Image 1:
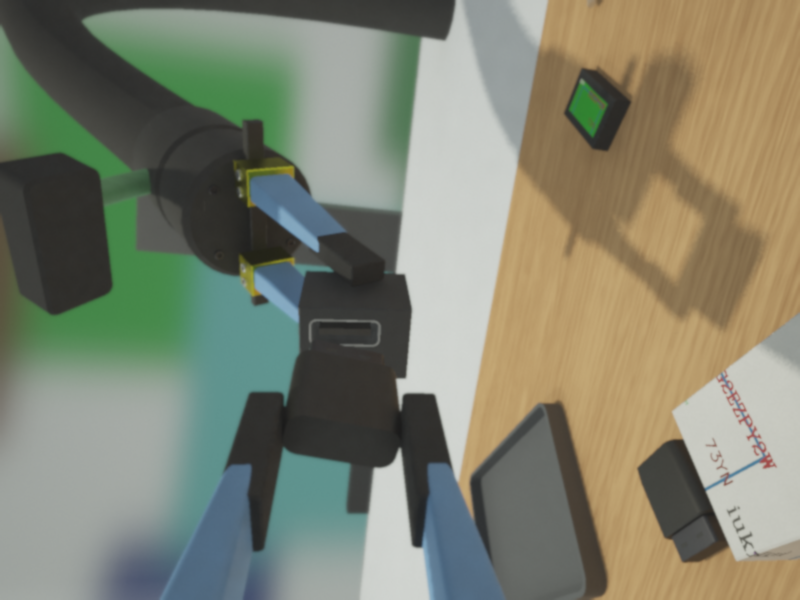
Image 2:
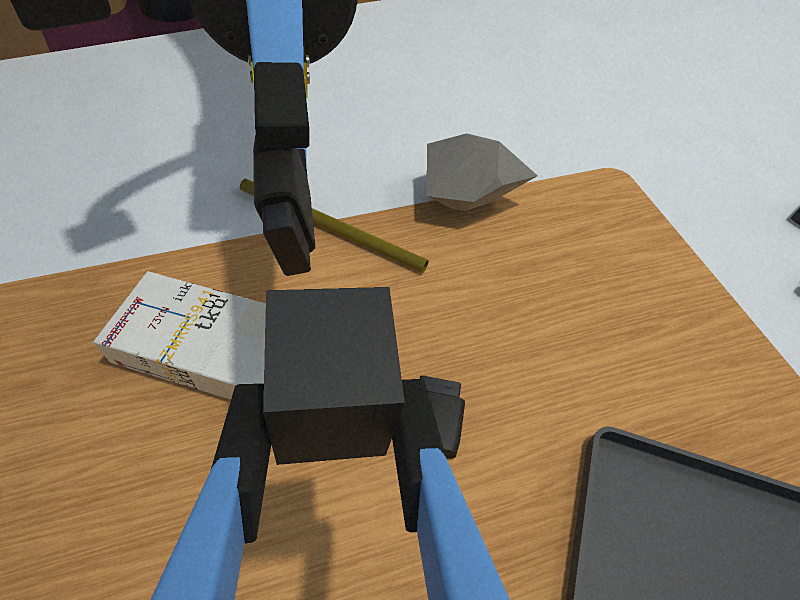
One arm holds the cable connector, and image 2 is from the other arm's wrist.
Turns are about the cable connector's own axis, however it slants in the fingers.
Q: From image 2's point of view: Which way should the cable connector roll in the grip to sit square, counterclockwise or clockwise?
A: Clockwise

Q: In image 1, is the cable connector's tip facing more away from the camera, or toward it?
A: Away
